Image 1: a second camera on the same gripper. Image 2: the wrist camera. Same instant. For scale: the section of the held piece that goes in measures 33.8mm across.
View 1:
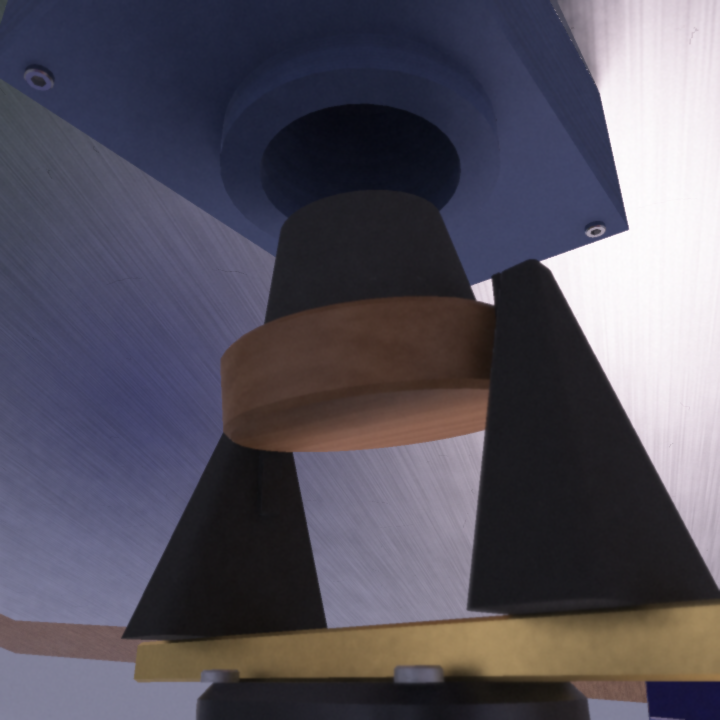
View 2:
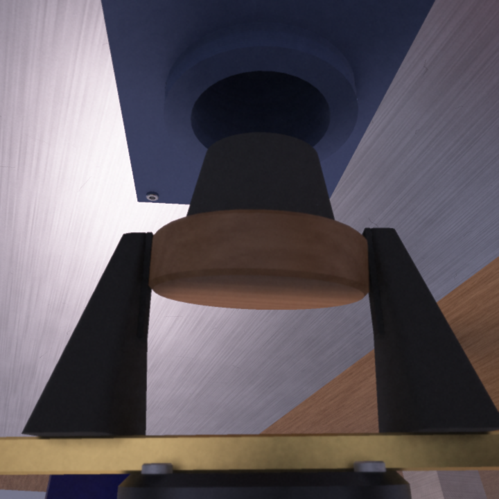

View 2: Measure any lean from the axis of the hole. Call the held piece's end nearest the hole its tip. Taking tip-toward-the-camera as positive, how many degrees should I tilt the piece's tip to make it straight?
-10.0 degrees
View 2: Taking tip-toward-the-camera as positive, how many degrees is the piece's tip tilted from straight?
10.0 degrees
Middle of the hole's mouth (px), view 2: [260, 123]
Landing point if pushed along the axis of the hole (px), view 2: [260, 123]
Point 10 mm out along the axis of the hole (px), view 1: [360, 227]
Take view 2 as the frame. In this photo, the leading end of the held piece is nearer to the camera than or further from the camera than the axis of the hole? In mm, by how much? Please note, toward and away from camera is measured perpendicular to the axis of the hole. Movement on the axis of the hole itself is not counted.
0 mm
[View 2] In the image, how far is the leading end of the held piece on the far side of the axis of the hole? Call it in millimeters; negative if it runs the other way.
0
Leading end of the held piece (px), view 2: [261, 160]
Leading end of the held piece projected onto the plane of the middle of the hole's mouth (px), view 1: [360, 178]
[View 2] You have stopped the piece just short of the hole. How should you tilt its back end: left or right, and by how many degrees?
Right, 2.8°
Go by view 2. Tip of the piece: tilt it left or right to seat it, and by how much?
Left by 2.8°
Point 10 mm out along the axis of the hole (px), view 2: [261, 156]
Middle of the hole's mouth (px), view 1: [360, 179]
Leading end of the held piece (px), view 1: [361, 231]
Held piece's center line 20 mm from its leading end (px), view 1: [373, 347]
